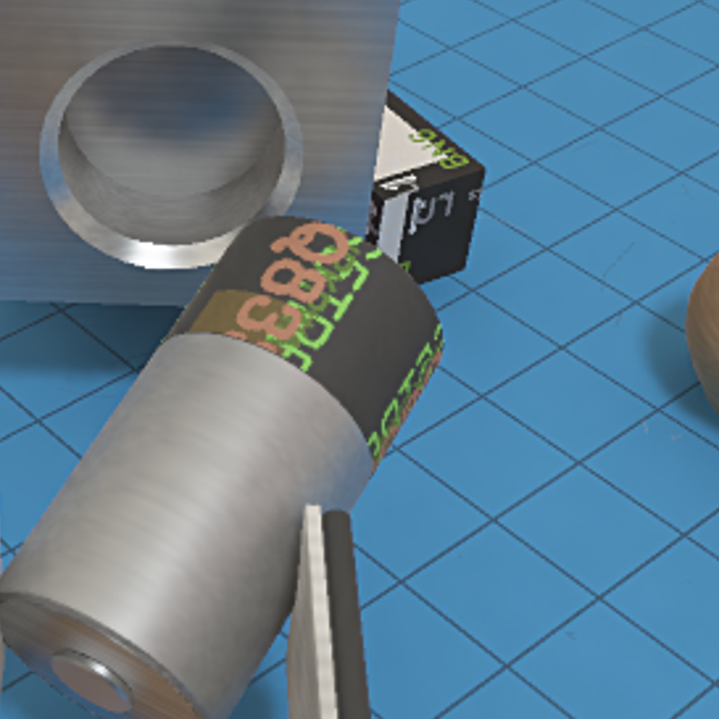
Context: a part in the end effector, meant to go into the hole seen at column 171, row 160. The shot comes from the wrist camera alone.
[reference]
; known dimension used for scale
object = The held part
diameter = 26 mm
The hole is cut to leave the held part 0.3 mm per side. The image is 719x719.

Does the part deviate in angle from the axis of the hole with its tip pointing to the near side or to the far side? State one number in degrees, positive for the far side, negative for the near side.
-15
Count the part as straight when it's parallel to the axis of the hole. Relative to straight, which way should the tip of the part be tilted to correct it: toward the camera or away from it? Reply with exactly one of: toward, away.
away
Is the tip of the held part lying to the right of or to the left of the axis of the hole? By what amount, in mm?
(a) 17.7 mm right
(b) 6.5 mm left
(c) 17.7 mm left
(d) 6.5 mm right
a
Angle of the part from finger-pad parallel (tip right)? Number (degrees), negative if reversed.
29
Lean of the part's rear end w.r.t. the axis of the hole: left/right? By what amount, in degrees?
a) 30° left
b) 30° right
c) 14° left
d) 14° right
a
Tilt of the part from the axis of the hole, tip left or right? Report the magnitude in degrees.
30° right
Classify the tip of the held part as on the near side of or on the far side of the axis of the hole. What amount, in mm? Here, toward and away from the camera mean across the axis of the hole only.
5.8 mm to the far side
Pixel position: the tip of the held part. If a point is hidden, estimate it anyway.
(334, 303)
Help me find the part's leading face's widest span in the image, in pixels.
239
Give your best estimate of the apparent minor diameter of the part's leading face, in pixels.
135
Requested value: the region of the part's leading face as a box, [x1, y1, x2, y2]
[231, 214, 445, 385]
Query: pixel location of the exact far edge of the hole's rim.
(178, 255)
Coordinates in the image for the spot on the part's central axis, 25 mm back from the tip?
(222, 478)
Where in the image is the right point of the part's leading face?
(444, 347)
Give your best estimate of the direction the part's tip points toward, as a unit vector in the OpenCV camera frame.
[0.51, -0.78, 0.37]
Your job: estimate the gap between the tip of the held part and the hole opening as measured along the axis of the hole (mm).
20.6
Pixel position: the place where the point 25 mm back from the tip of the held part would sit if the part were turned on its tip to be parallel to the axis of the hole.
(349, 462)
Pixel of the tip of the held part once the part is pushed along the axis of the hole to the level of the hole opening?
(324, 195)
